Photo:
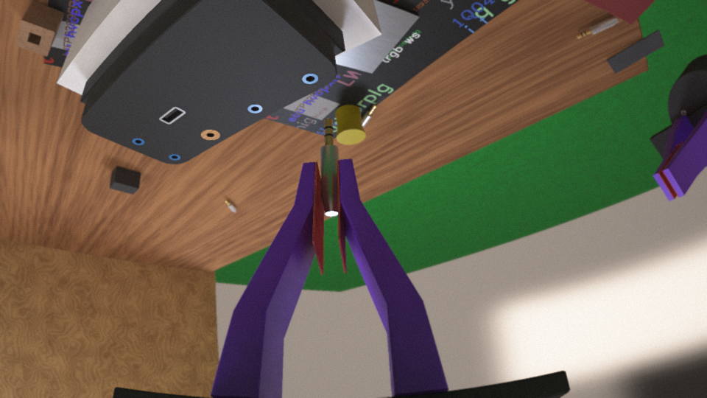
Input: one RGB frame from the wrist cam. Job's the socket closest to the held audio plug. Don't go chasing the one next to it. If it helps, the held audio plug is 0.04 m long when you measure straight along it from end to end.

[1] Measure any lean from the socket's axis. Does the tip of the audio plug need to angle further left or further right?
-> Further left
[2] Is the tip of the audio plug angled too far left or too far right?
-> Too far right
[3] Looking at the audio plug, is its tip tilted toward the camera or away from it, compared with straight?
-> away
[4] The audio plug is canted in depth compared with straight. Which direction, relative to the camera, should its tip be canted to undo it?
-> Toward the camera
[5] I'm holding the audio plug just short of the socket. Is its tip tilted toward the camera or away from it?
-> Away from the camera.
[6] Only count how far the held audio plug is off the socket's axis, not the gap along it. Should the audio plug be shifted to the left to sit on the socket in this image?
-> Yes
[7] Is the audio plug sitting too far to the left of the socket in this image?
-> No
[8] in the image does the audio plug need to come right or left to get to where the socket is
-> left
